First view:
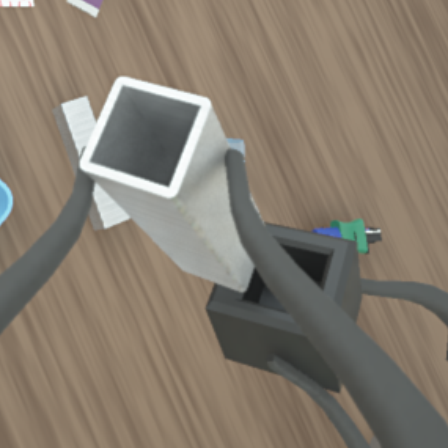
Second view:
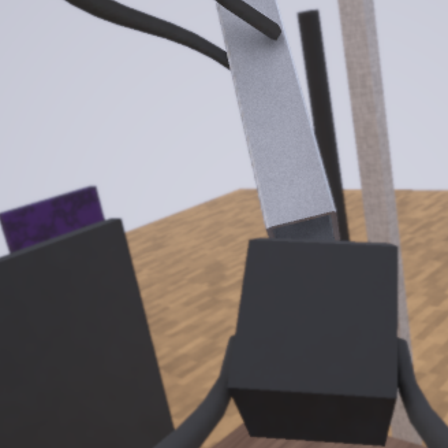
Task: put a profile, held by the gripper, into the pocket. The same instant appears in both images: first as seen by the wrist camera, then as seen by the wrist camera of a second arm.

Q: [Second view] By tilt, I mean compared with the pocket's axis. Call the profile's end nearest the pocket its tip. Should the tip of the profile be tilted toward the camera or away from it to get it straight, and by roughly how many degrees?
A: Toward the camera, 4°
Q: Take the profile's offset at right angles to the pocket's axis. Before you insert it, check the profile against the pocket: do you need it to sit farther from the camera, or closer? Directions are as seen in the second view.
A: Closer
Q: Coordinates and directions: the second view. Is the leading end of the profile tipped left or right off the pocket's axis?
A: right
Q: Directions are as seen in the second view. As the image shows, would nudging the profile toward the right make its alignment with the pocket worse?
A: No
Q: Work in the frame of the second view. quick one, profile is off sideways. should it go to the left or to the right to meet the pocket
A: to the right
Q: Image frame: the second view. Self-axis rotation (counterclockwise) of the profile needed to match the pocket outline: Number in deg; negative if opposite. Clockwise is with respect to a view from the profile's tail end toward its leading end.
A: 4
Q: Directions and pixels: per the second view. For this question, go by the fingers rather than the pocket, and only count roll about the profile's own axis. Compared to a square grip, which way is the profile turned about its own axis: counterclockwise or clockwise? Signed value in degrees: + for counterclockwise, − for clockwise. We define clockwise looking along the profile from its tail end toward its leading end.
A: -20
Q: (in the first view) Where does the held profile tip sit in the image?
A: (223, 247)
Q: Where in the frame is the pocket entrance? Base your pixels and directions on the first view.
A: (285, 274)
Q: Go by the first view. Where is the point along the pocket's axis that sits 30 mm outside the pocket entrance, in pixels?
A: (272, 218)
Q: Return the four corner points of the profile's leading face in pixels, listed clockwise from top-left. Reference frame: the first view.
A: (203, 205), (267, 226), (245, 293), (179, 269)
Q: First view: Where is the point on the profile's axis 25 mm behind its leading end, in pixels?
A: (207, 224)
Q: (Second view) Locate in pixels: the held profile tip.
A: (304, 235)
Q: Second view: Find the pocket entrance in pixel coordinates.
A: (322, 272)
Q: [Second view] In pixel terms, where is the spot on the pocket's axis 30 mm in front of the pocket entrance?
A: (329, 177)
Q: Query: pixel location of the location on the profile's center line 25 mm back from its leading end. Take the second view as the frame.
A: (286, 163)
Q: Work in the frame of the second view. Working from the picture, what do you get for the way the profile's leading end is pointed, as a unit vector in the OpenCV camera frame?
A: [0.22, 0.88, -0.41]
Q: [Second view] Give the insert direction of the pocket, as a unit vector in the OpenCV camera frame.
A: [-0.08, 0.87, -0.49]
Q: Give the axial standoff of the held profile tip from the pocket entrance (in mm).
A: 19.7
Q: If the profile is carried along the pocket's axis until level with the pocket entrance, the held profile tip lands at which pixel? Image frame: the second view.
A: (298, 296)
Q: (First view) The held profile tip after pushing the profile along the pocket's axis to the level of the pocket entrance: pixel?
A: (234, 282)
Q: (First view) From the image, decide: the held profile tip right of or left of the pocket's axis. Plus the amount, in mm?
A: 15.4 mm left
